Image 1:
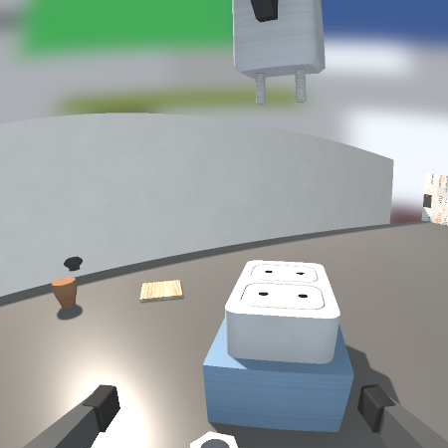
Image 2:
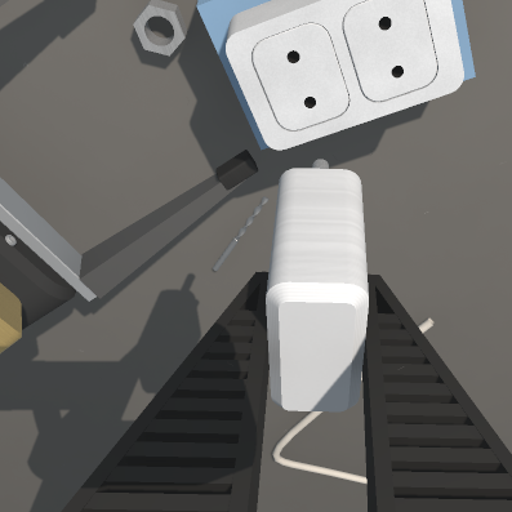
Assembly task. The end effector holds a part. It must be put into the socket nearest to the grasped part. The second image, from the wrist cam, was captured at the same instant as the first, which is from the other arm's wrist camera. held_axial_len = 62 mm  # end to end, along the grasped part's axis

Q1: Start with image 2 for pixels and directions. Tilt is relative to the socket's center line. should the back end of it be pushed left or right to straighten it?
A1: right

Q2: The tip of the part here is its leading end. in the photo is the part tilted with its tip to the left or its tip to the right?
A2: right

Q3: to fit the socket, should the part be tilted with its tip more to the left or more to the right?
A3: left

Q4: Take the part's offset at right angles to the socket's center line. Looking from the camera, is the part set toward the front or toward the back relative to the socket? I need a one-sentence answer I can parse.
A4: It is set toward the front.

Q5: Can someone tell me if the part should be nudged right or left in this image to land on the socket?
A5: It should be nudged left.

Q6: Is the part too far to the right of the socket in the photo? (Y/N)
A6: Y

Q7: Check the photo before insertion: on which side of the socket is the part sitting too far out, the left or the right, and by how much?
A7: The right, 2 mm

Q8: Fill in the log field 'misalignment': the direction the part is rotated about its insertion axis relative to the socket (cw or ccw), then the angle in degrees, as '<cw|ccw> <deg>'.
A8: cw 20.0
